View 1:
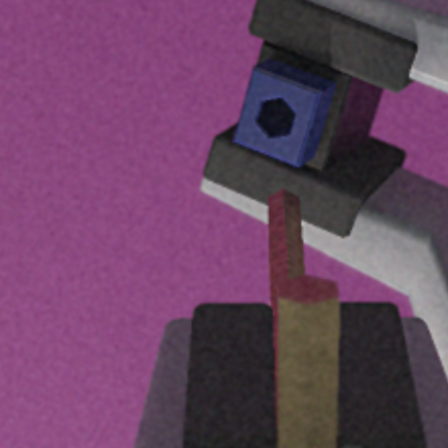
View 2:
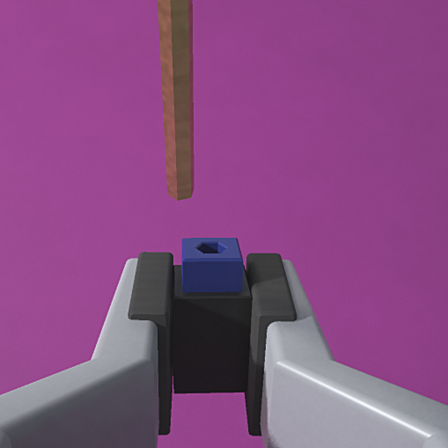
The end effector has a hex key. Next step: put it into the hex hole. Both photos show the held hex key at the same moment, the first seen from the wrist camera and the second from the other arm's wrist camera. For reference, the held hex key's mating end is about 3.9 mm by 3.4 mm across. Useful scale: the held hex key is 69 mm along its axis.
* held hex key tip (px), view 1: x=283, y=204
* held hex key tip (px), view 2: x=180, y=192
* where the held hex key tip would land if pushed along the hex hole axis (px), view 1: x=318, y=179

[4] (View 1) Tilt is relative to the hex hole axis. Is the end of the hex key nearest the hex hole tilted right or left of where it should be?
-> left

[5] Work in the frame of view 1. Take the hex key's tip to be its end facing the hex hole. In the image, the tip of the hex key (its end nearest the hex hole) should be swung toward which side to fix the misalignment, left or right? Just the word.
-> right

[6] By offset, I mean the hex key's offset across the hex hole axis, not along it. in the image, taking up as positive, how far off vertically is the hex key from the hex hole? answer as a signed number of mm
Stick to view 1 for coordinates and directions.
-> -6.7 mm

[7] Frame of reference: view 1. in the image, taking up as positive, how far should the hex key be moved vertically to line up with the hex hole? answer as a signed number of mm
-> +6.7 mm

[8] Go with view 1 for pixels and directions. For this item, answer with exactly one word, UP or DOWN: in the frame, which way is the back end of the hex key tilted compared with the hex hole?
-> DOWN

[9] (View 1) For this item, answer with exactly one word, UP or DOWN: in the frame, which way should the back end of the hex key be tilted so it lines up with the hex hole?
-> UP
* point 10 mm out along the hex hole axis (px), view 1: x=242, y=135
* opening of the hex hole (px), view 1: x=275, y=117
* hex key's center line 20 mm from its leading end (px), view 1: x=287, y=289

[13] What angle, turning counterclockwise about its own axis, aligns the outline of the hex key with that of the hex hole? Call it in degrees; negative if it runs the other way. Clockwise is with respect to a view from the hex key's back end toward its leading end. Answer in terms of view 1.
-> -15

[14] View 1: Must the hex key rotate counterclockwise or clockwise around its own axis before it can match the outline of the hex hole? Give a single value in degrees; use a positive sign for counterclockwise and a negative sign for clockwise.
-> -15
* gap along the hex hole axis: 11.6 mm
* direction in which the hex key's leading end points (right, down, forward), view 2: [0.00, 0.69, 0.72]
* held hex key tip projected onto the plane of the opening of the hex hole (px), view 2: x=180, y=267
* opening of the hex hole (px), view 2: x=211, y=247
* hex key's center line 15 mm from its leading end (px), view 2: x=178, y=101
